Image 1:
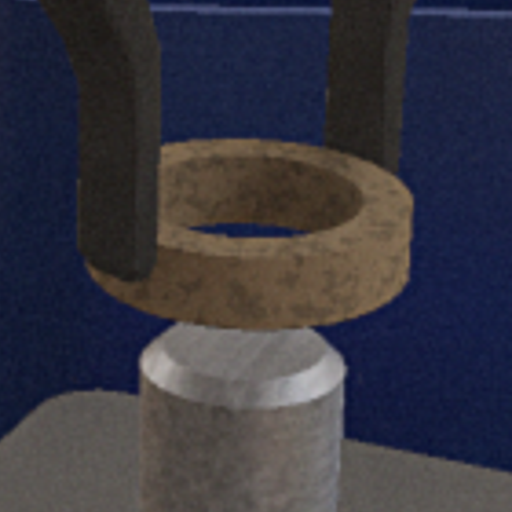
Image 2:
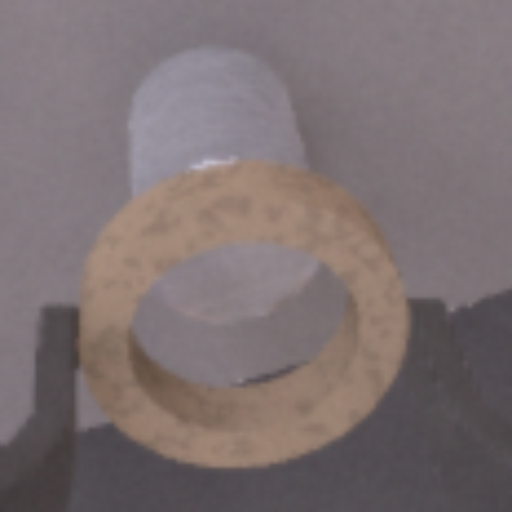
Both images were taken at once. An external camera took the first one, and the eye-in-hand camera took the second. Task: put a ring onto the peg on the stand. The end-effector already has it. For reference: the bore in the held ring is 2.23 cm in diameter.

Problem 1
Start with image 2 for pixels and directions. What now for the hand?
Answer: It's lined up and straight, so guide it straight on.

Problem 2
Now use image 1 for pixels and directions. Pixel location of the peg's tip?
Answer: (243, 345)

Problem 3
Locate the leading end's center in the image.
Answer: (247, 265)

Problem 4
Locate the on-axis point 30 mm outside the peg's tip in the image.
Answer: (255, 58)

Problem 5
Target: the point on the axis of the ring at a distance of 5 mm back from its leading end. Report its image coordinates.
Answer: (248, 218)

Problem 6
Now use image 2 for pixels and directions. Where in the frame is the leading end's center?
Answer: (238, 298)

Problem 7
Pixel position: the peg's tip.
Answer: (231, 253)

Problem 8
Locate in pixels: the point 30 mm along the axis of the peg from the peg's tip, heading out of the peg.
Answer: (258, 433)

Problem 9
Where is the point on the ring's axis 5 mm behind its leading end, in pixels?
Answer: (242, 327)

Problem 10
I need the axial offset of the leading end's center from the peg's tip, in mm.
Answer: 8.6 mm

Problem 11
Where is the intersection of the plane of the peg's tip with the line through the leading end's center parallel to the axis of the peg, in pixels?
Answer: (231, 253)

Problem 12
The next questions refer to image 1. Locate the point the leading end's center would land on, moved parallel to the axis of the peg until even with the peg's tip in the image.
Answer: (243, 345)

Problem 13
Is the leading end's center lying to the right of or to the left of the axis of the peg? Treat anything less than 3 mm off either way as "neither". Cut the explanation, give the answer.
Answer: neither
